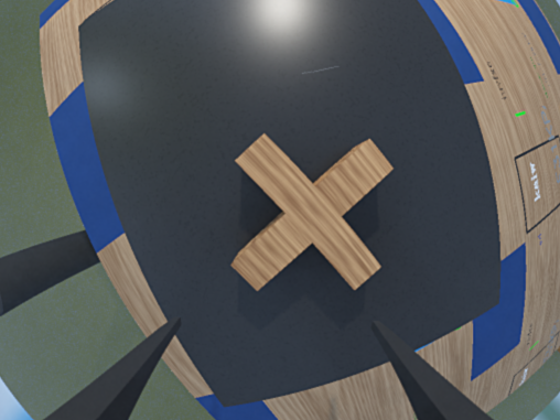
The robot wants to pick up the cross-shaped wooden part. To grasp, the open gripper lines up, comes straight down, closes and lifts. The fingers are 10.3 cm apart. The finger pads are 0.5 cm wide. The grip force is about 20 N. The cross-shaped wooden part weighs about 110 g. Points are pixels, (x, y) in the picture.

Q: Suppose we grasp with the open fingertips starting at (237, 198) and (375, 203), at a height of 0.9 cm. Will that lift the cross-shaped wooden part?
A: Yes.
